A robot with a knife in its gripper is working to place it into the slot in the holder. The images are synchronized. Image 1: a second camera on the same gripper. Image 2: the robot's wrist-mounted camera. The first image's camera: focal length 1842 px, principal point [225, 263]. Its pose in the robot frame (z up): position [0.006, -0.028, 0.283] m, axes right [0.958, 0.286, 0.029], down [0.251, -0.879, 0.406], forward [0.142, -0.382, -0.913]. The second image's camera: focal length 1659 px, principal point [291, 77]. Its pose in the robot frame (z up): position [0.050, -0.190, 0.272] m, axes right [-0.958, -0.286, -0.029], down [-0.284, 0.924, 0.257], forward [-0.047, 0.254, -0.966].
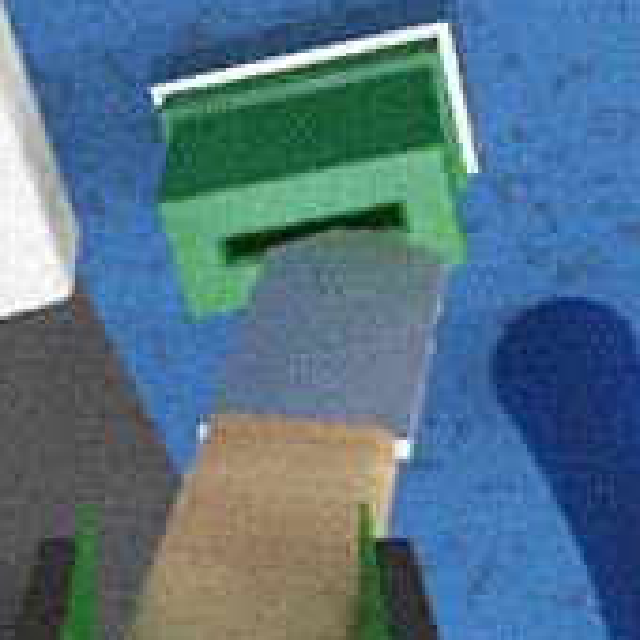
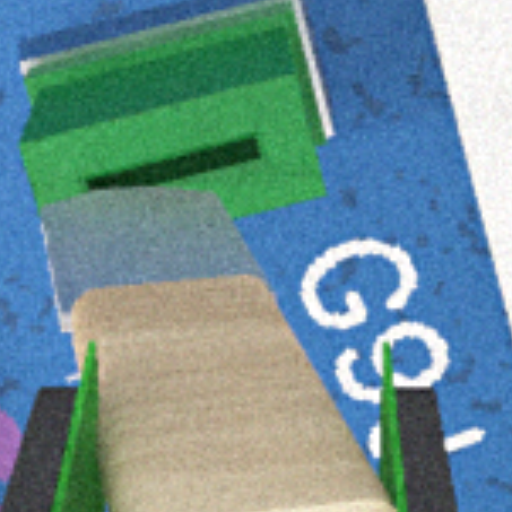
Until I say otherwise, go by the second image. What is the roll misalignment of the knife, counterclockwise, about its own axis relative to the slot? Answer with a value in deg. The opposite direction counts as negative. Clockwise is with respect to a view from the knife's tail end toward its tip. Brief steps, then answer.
Across its tip, its midline runs from [94, 193] to [151, 189]
Matched to the slot, that would run from [95, 199] to [150, 183]
So it's rolled about 13° clockwise
Final answer: -13

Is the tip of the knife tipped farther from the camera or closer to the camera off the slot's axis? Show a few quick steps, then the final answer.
Tip at [123, 191]
50 mm back along its center line: [169, 310]
If it were straight, that would be at [101, 334]
The difference has a component of 28.1 px closer to the camera
At about 8.83 px/mm, that's 28.1 / 8.83 = 3.2 mm
Its tail end leans asin(3.2 / 50) = 4° that way, so its tip points farther from the camera
Final answer: Farther

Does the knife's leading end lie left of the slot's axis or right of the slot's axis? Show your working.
Tip at [123, 191], slot at [173, 171]
Gap along the axis ≈ 3.1 mm
Pushed straight in, it lands at [124, 184]
Its miss has a component of 48.0 px left
Scale that way ≈ 7.32 px/mm
Offset = 48.0 / 7.32 = 6.6 mm
Final answer: Left

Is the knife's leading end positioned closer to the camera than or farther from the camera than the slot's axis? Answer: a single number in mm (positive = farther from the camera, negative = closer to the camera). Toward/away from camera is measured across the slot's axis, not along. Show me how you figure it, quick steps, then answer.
The second image: tip at [123, 191], slot at [173, 171]
The first image: tip at [364, 233], slot at [312, 235]
Let g be the gap along the axis, d the offset away from the second image's camera, and s the offset to the right in the second image
s ≈ -6.6 mm
In the second image it looks 3.1 mm out along the axis: 0.29 g + 0.96 d + 0.05 s = 3.1
In the first image it looks -0.4 mm out along the axis: 0.41 g - 0.91 d - 0.11 s = -0.4
Solving: g = 3.1 mm, d = 2.6 mm
Final answer: 2.6

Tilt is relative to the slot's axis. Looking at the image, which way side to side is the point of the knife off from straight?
Left

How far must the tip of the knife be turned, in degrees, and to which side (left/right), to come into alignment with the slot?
8 degrees, right

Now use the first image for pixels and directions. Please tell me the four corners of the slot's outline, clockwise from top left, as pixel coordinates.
[222, 242], [398, 206], [403, 228], [228, 263]

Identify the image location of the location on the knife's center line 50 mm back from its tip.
[304, 438]

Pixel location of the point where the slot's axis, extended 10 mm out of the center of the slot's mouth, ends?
[311, 267]

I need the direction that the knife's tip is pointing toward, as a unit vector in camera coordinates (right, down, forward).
[0.20, -0.46, 0.87]

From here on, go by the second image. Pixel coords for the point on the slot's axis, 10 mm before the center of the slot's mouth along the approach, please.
[172, 193]

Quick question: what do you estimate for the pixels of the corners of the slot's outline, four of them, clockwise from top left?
[85, 181], [256, 138], [262, 160], [91, 203]

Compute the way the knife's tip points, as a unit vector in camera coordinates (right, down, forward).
[-0.20, -0.19, 0.96]

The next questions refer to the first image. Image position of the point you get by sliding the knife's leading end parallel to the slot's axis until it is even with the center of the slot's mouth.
[364, 223]

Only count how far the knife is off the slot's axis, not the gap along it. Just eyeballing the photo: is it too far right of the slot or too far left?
It's too far right.

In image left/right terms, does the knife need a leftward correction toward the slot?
Yes

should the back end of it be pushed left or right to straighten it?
right

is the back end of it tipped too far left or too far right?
left
